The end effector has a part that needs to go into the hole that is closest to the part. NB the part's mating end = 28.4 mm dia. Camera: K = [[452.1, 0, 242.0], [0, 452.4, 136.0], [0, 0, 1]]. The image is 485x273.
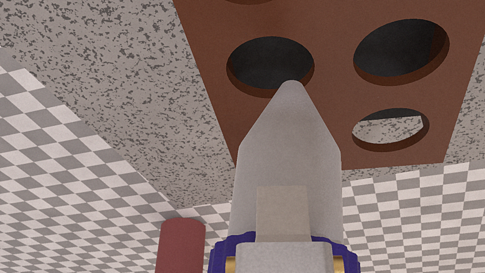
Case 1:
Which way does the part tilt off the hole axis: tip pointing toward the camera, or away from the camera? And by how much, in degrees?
Away, 1°
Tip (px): (292, 87)
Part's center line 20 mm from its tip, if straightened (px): (294, 140)
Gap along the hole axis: 11.1 mm
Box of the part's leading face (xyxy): [280, 80, 303, 95]
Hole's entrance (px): (270, 69)
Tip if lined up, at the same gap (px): (270, 95)
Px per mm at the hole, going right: 3.0
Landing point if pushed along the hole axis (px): (290, 62)
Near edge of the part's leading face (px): (292, 80)
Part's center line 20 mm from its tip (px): (289, 140)
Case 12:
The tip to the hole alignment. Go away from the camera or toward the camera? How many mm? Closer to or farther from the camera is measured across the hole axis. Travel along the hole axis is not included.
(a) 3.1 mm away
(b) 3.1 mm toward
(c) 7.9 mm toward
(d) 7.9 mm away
a
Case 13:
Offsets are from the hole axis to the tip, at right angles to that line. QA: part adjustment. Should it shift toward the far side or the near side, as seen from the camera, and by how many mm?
Far side, 3.1 mm
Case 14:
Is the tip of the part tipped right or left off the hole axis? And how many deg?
Right, 4°
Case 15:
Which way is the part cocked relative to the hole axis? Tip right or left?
Right
